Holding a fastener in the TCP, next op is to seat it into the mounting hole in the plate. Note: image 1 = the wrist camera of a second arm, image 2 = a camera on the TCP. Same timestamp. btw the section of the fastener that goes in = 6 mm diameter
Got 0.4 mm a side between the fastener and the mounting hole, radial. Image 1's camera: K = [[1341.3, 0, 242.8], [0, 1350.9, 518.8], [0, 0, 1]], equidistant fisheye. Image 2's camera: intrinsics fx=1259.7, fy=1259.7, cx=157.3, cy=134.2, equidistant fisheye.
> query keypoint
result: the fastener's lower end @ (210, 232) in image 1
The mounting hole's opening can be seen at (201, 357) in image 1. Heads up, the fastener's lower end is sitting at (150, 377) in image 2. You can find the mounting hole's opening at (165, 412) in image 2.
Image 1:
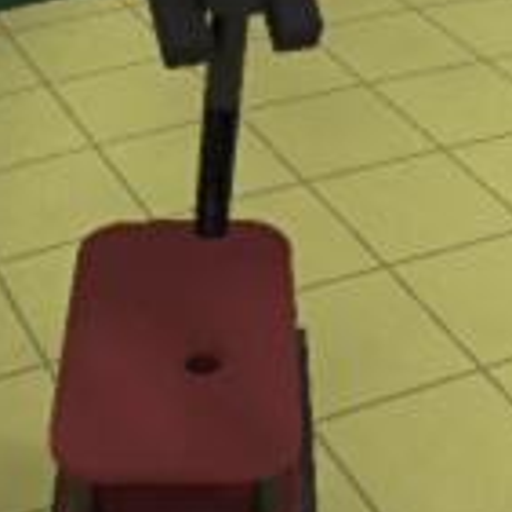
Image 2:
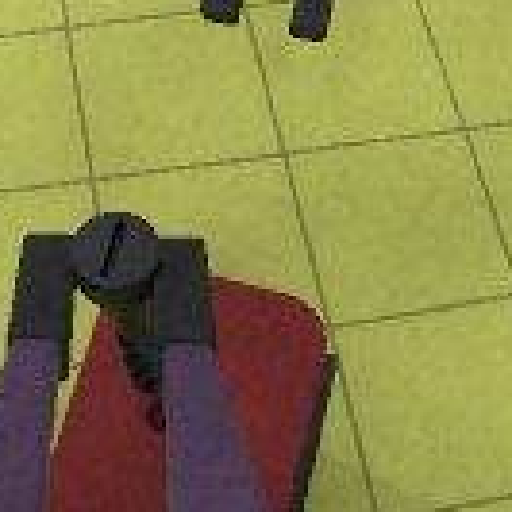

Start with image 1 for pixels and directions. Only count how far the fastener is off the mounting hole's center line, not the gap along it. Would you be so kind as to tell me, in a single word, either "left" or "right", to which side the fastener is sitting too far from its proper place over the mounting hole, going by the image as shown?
right

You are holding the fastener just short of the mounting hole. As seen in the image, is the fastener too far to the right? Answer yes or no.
Yes

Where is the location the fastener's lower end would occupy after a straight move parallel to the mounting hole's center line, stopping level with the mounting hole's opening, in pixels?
(213, 343)

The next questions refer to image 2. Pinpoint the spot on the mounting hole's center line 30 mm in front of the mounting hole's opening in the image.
(169, 341)

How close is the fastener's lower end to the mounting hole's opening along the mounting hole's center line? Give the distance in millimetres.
23.0 mm

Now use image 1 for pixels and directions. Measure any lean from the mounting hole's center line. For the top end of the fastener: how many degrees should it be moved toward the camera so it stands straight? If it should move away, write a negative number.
+4°

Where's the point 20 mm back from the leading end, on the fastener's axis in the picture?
(220, 121)

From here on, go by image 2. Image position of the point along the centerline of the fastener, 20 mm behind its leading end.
(136, 328)

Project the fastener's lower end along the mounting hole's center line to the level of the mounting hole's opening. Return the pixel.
(148, 428)

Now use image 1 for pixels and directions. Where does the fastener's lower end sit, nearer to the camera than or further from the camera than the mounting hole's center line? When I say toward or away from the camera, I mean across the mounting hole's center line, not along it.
Further

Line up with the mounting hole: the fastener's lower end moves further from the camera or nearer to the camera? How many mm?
3.6 mm nearer

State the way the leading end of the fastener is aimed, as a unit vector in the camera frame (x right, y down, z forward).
[-0.09, 0.74, 0.66]
